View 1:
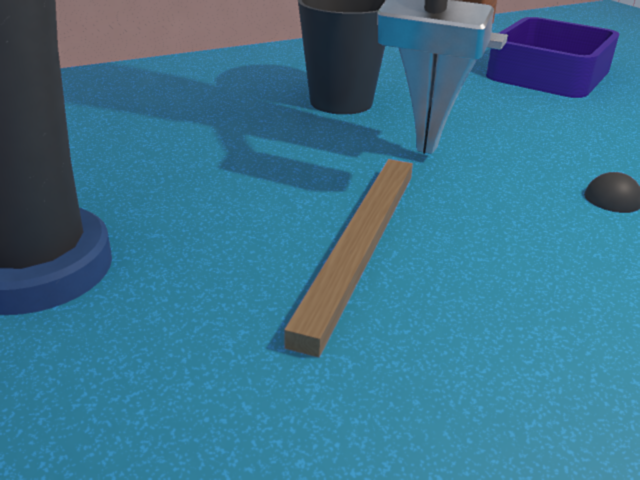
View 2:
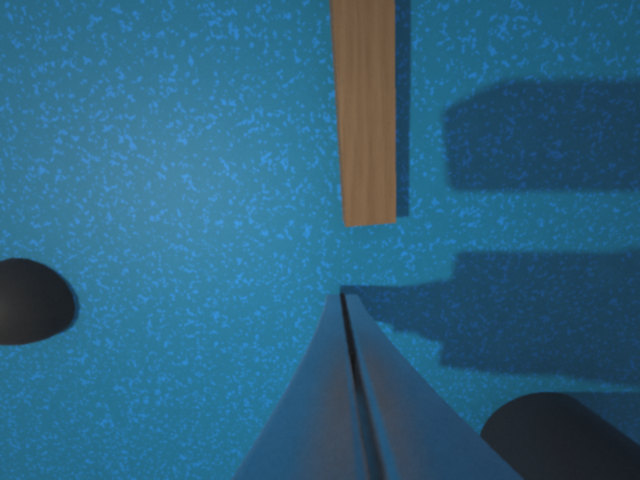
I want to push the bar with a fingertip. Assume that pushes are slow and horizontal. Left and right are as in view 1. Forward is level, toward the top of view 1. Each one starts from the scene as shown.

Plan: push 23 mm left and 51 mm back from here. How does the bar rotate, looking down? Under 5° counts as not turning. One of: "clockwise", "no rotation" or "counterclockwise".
no rotation

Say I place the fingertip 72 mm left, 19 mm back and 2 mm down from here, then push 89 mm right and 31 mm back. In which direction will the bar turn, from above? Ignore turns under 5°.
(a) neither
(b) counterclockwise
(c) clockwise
c

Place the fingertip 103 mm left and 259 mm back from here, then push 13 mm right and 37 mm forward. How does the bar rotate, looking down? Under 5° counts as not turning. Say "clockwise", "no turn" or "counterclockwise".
no turn

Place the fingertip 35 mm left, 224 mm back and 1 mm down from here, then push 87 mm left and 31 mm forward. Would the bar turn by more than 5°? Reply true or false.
true

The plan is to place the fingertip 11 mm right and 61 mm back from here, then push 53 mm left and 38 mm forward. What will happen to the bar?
It slides, and turns counterclockwise by about 15° (seen from above).

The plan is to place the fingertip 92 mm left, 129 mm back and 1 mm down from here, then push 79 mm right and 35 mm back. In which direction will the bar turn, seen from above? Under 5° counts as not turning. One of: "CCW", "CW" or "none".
CCW

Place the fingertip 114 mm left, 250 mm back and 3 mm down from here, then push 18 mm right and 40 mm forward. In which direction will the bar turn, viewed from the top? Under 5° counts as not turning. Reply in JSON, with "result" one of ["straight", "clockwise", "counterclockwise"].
{"result": "straight"}

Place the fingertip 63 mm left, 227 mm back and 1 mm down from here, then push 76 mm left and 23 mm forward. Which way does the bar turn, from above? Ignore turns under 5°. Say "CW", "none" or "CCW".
CW

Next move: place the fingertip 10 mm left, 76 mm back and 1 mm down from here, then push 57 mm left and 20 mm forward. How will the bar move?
It slides, and turns counterclockwise by about 25° (seen from above).

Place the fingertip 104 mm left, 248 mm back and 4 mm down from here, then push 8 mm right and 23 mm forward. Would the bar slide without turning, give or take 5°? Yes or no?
Yes
